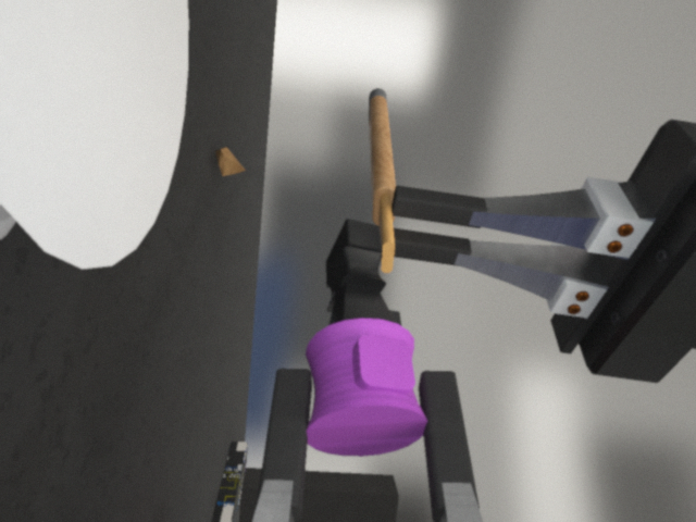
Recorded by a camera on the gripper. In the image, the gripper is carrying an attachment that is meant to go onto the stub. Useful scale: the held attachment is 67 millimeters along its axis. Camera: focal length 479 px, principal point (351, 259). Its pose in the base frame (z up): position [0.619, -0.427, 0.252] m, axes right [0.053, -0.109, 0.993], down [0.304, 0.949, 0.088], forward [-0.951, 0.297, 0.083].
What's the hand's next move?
Swing the attachment's rear end 3 degrees left and 7 degrees closer to the camera, pivoting on its leading end. Turn it 19 degrees counterclockwise, as seen from its rear end. Move the attachment 12.9 mm right and 9.7 mm farther from the camera. Then slide it straight on.

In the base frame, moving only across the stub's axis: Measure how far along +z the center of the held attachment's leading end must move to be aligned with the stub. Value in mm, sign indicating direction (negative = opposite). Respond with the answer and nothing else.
14.3

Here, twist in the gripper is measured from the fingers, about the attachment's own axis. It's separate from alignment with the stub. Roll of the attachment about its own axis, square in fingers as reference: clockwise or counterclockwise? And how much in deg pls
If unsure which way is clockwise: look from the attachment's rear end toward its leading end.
Clockwise, 19 degrees

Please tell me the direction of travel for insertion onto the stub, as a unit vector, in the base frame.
[-0.91, -0.41, 0.01]

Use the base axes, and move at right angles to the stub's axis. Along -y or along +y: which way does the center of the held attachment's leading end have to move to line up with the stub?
+y

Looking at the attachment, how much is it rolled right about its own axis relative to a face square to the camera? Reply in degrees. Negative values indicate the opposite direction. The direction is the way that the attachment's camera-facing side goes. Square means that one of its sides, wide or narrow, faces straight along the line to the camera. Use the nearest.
23

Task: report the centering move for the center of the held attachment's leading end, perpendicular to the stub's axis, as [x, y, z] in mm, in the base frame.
[-2.9, 6.8, 14.3]
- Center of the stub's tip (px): (387, 258)
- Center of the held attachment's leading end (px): (351, 244)
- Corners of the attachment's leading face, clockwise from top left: (346, 217), (380, 225), (356, 268), (324, 261)
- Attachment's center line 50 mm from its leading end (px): (361, 373)
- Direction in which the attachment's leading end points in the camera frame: [-0.06, -0.75, 0.66]
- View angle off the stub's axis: 42 degrees
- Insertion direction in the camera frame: [0.01, -0.67, 0.74]
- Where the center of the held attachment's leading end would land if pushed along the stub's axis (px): (351, 238)
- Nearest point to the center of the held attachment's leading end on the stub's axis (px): (388, 263)
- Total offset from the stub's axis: 16.1 mm
